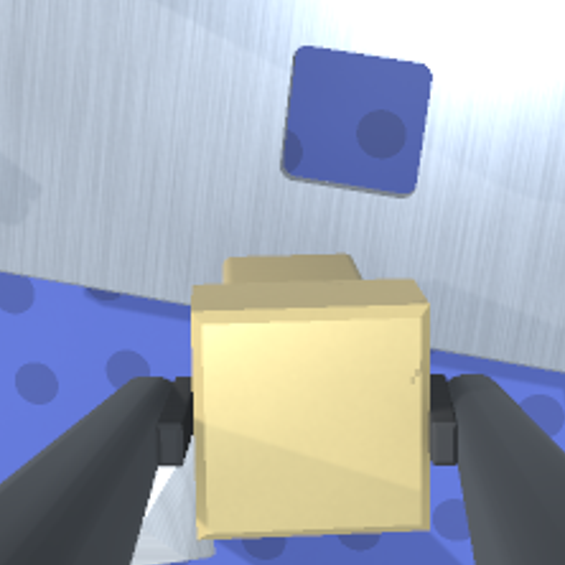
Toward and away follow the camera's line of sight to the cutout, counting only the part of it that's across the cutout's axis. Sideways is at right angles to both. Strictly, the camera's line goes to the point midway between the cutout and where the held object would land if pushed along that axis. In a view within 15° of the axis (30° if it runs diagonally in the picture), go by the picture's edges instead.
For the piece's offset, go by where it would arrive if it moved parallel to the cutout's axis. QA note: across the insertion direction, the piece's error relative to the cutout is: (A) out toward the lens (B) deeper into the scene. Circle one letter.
B

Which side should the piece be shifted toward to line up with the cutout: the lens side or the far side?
the lens side

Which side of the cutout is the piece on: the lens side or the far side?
the far side

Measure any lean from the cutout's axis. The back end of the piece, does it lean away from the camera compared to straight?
No

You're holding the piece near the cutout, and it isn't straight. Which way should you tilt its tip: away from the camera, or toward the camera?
toward

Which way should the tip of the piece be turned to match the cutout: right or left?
Right

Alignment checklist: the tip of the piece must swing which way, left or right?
right

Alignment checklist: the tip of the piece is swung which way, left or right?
left

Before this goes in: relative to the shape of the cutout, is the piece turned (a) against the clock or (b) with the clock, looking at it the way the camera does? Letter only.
a

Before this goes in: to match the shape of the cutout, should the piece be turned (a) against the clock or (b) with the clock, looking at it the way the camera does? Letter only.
b
